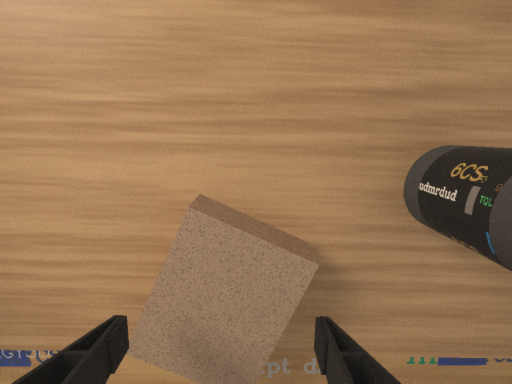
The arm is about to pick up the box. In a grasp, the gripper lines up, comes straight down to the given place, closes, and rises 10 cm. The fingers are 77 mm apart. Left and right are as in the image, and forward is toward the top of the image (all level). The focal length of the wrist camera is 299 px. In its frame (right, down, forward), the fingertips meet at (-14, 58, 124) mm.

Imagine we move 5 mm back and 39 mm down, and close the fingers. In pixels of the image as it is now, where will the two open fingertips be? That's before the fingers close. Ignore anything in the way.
(158, 293) and (299, 294)

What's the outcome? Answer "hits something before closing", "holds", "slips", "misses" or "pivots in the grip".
hits something before closing

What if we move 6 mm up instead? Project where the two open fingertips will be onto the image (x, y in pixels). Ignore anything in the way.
(121, 342) and (317, 343)

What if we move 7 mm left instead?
(111, 331) and (297, 332)

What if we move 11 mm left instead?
(100, 332) and (287, 333)

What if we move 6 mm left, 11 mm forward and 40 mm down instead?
(145, 264) and (288, 265)

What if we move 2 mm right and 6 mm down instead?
(138, 323) and (316, 324)

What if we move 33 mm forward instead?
(121, 256) and (317, 257)

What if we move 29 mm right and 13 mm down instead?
(205, 312) and (372, 313)
